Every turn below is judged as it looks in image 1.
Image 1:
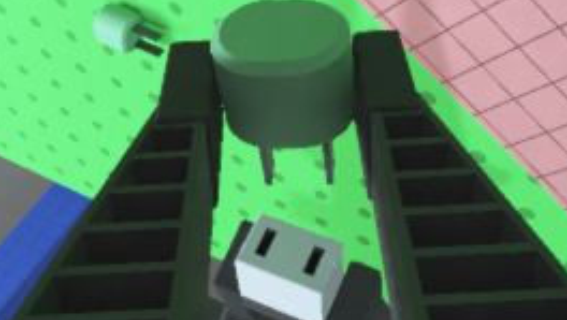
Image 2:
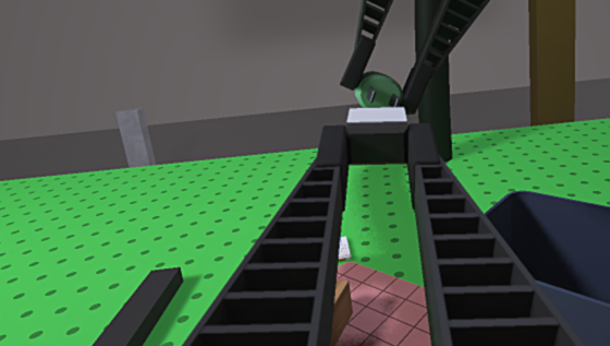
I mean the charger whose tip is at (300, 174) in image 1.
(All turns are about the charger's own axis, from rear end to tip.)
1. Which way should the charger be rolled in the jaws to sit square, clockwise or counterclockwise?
counterclockwise
